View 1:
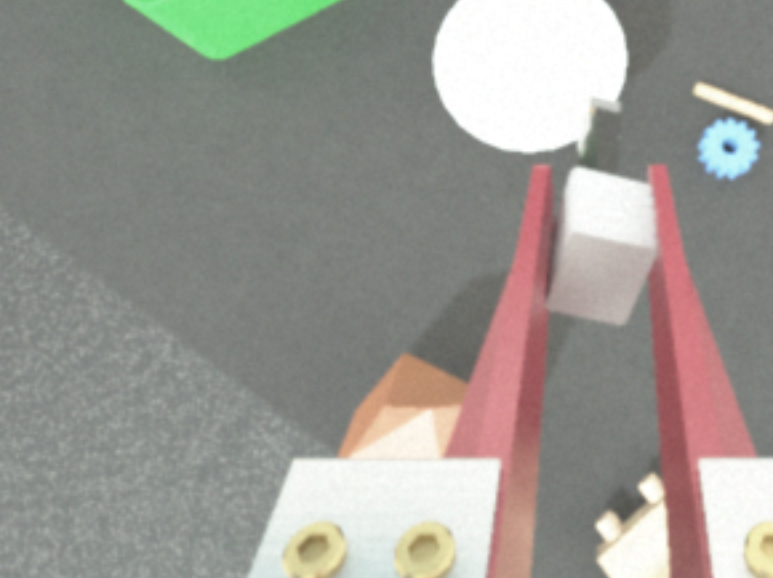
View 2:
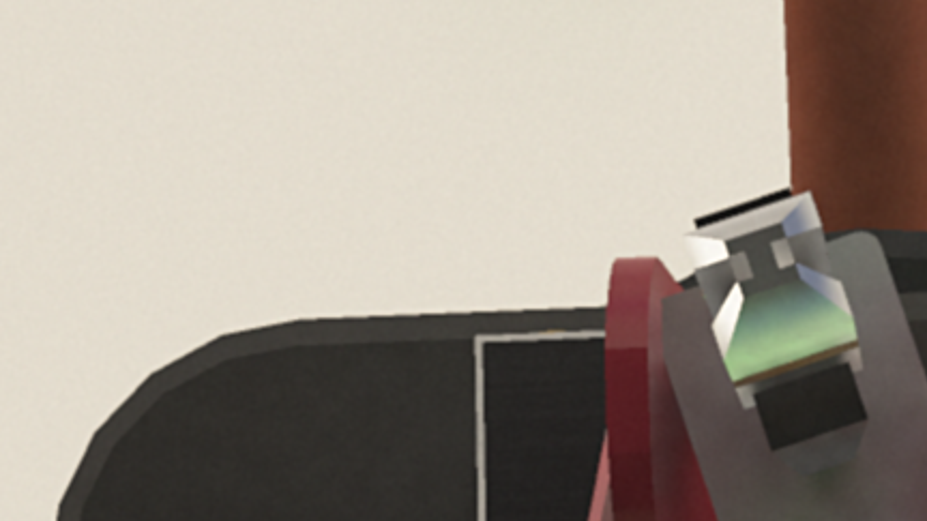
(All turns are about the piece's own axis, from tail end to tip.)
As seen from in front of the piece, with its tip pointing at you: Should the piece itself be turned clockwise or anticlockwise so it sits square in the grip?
clockwise
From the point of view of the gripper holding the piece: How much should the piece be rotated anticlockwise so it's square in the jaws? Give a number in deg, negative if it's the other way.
+17
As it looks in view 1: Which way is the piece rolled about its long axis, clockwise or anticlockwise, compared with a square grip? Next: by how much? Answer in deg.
clockwise, 17°
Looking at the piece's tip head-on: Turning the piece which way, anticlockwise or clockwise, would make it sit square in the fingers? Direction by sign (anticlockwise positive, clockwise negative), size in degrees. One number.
-17
